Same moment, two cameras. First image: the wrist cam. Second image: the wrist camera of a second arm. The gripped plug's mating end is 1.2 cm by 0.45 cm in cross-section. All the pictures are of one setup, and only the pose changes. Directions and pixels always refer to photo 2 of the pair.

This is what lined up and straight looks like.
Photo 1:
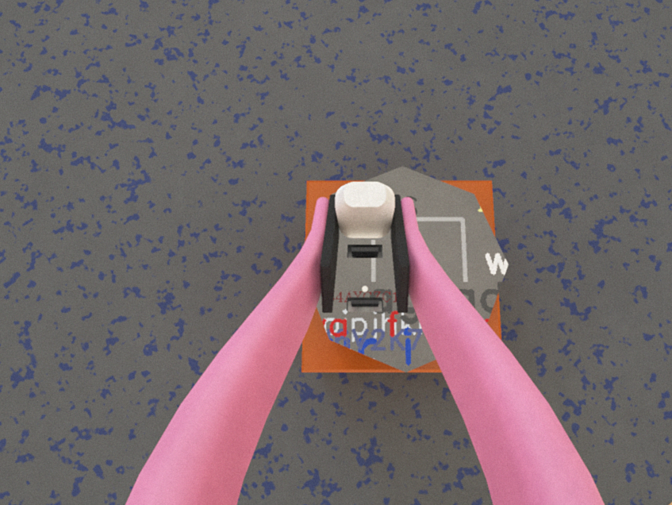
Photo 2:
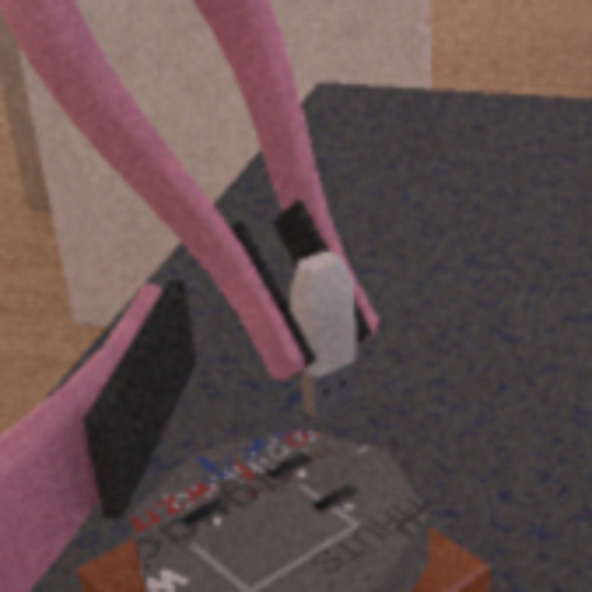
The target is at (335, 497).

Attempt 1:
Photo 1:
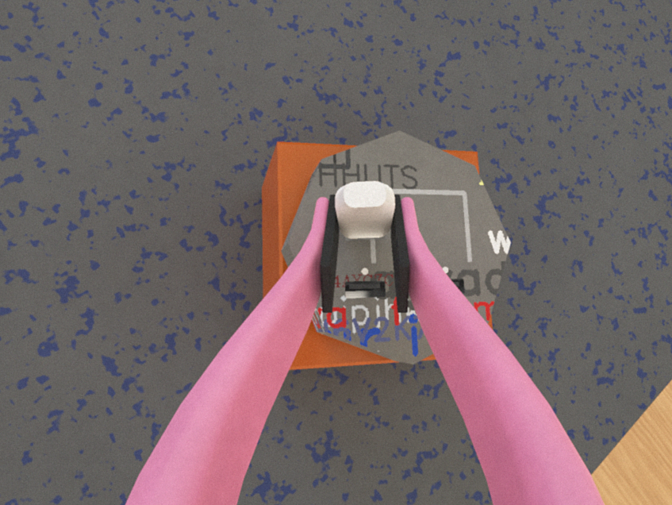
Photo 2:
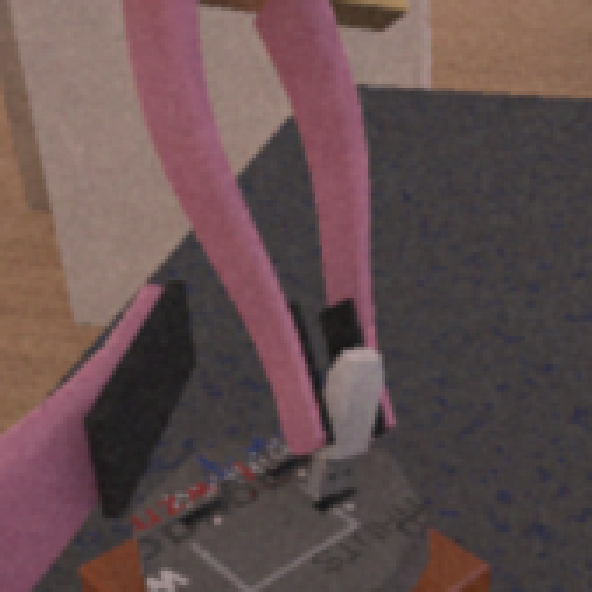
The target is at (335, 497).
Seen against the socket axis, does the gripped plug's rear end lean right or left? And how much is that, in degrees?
right, 15 deg
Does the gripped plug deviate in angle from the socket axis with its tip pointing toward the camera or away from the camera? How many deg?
toward, 7 deg
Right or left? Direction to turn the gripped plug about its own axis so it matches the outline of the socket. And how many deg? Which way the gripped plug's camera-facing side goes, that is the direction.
0 deg
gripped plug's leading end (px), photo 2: (329, 489)

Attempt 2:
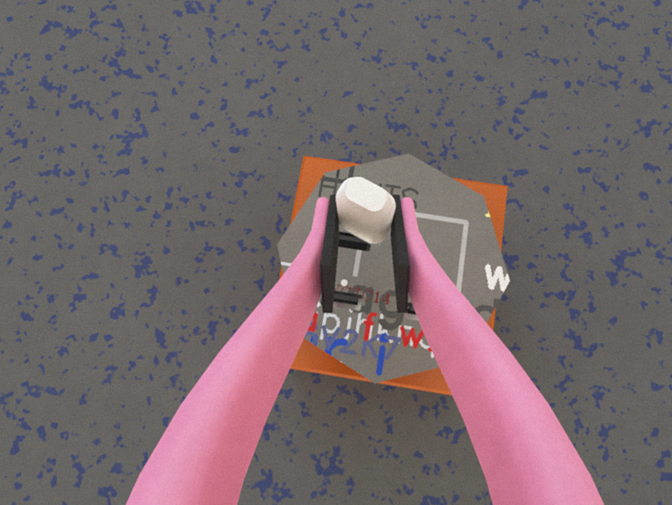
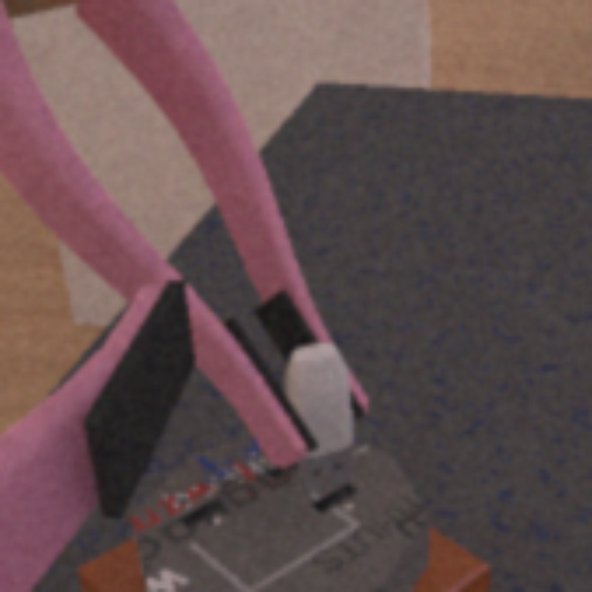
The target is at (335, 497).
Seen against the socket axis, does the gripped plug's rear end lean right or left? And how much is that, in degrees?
0 deg
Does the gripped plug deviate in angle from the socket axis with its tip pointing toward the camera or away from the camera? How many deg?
away, 1 deg
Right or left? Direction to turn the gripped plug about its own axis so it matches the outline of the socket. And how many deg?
right, 20 deg
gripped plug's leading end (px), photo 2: (325, 482)

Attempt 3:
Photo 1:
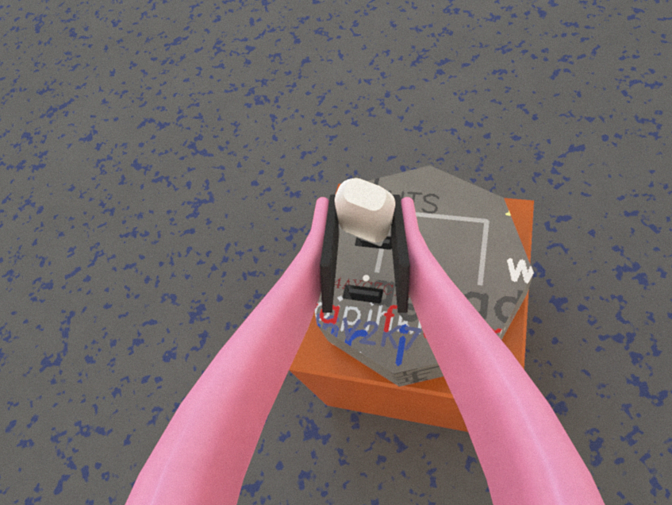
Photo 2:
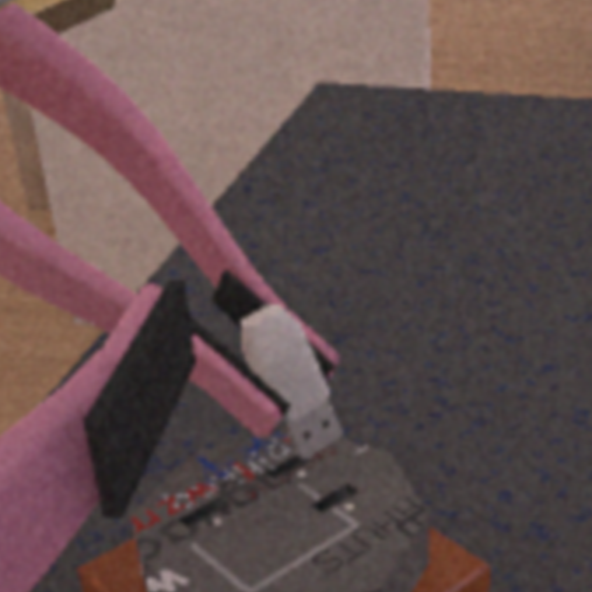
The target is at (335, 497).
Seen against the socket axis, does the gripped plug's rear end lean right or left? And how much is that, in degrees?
left, 17 deg
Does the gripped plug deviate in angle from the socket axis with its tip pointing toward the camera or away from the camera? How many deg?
toward, 4 deg
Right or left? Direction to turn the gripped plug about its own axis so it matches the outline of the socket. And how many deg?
right, 11 deg
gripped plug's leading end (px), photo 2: (320, 444)

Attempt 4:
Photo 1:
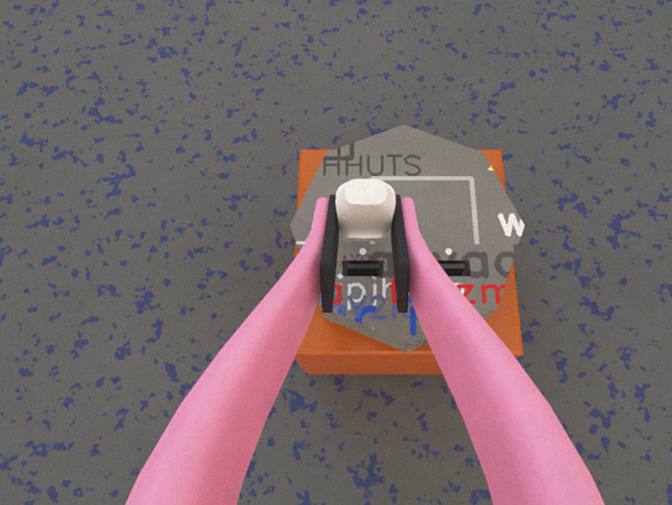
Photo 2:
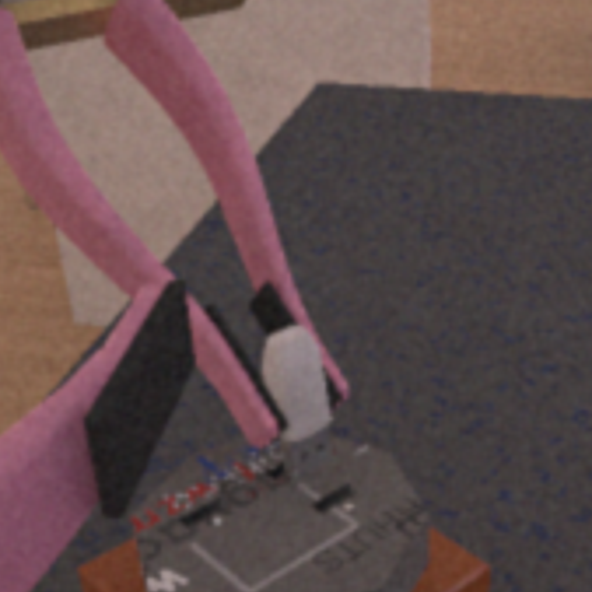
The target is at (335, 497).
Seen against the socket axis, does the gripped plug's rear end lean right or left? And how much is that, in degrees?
left, 4 deg
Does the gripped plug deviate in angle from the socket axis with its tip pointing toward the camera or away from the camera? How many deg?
toward, 4 deg
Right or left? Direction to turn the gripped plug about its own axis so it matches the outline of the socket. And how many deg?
0 deg
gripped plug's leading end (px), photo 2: (309, 467)
